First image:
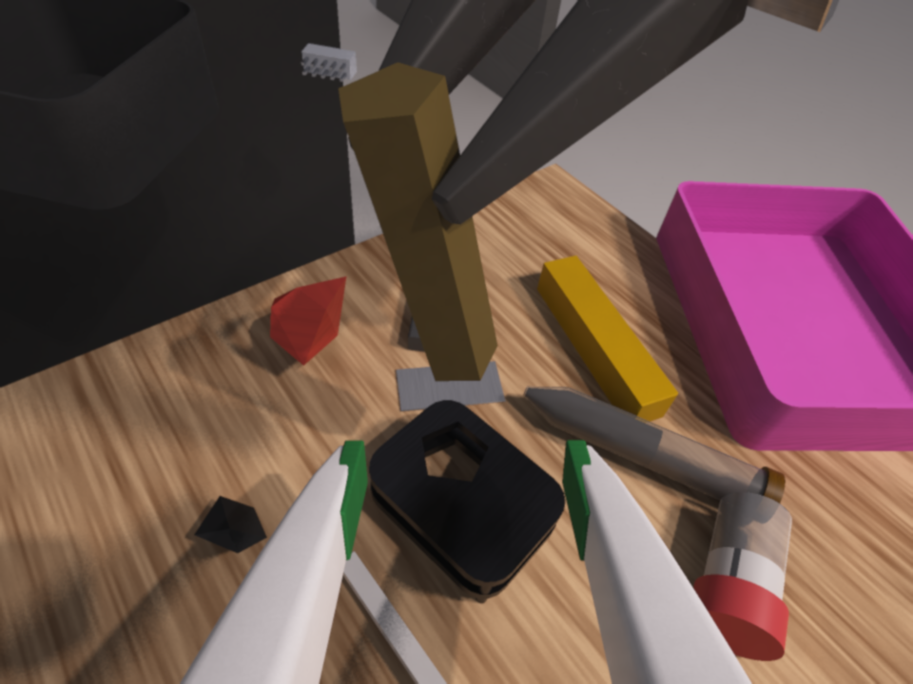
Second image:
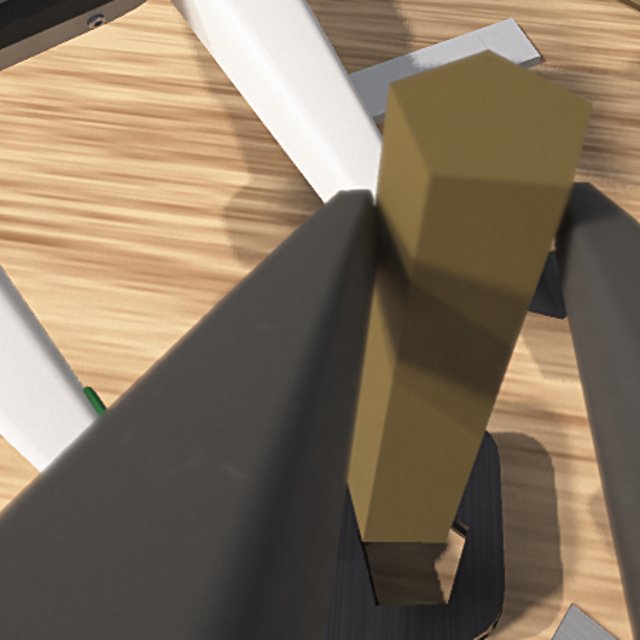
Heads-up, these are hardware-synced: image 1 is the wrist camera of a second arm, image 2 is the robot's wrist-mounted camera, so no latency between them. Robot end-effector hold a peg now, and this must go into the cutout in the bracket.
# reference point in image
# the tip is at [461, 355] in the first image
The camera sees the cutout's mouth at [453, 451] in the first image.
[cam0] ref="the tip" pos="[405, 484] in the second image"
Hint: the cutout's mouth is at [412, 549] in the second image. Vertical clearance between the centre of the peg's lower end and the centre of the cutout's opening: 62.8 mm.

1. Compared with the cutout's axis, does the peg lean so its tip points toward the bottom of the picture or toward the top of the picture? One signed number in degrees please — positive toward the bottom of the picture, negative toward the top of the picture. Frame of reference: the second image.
+10.4

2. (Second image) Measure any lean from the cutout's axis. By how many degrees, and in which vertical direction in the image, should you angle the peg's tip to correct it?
10.4° up

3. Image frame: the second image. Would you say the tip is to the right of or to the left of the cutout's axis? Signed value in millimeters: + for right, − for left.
+3

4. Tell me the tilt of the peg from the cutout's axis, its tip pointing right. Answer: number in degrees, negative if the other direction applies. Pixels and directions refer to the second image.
-9.9

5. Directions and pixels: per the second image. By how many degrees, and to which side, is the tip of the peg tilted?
9.9° to the left

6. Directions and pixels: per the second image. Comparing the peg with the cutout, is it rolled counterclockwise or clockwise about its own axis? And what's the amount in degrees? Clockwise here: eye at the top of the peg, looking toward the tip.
Counterclockwise, 0.5°
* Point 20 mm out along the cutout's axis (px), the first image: [457, 426]
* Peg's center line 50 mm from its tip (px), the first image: [430, 246]
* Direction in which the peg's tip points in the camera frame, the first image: [0.17, 0.62, 0.76]
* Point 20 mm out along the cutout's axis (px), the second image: [406, 532]
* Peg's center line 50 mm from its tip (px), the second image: [441, 338]
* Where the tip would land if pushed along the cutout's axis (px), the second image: [424, 549]
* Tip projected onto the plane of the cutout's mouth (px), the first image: [448, 447]

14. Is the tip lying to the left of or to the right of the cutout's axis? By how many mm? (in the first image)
Left, 2 mm
